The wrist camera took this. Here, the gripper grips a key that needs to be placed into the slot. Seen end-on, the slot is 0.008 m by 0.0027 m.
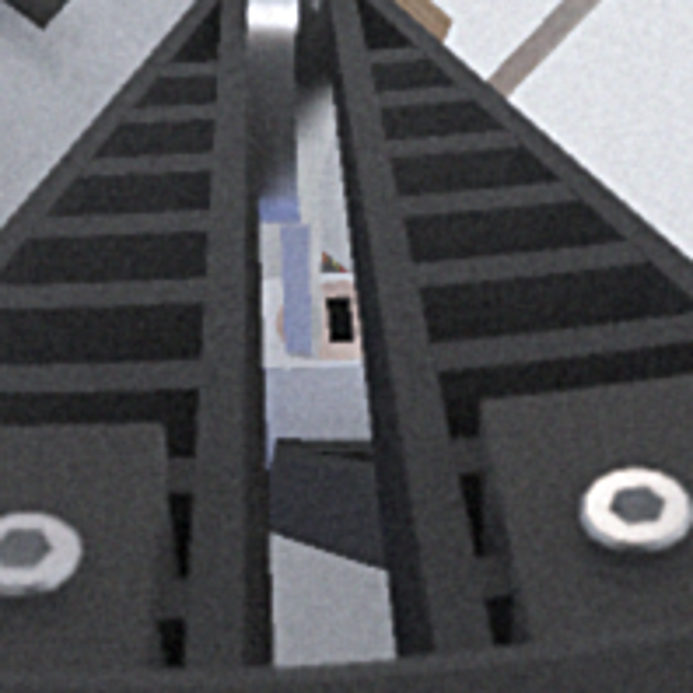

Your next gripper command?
Roll the key 11° counterclockwise, as seen from its tail end. Move the key 3.5 mm right and 16.7 mm farther from the camera. Then guide it straight in.
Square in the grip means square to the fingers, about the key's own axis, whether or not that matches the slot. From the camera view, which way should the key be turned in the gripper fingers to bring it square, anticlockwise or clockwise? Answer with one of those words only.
anticlockwise
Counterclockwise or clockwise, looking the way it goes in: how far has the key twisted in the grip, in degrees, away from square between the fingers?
clockwise, 11 degrees
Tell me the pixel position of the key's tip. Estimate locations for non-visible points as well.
(306, 350)
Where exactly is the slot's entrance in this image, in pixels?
(340, 319)
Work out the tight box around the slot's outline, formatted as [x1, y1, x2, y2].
[325, 295, 356, 344]
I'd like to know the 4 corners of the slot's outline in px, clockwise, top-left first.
(325, 297), (350, 295), (356, 342), (329, 344)
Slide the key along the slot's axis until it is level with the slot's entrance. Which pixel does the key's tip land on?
(310, 428)
